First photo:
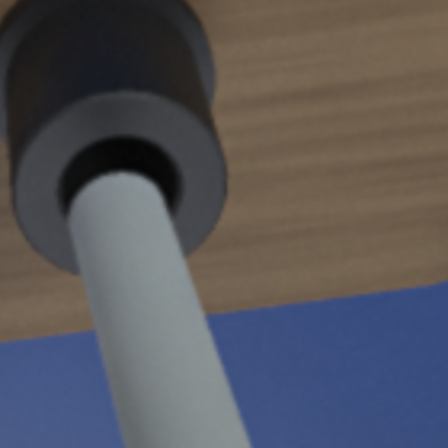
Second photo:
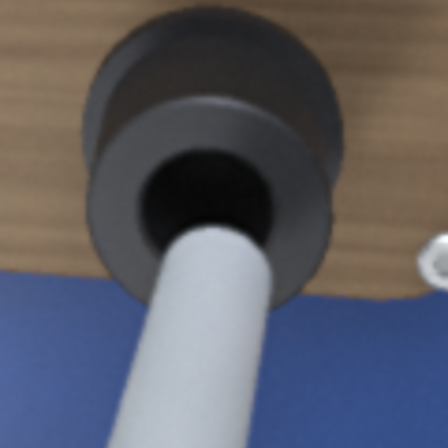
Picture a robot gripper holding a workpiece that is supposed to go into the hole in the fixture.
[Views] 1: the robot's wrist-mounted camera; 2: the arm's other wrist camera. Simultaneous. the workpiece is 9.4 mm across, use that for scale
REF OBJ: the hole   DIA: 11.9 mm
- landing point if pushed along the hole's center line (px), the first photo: (107, 168)
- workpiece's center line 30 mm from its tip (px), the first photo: (184, 439)
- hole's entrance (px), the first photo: (120, 190)
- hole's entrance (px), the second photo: (207, 214)
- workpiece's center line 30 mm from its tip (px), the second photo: (179, 439)
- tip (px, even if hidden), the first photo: (114, 209)
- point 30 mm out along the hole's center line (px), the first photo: (159, 406)
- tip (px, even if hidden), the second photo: (217, 273)

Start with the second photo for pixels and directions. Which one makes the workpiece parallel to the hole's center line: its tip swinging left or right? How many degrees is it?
left, 5°

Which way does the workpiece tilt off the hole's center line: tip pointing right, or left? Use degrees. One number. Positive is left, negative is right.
-5
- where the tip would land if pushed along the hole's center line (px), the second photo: (218, 243)

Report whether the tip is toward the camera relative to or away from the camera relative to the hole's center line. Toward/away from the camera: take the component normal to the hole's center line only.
away

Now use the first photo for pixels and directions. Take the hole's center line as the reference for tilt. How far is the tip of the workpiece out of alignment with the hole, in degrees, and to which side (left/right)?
5 degrees, left
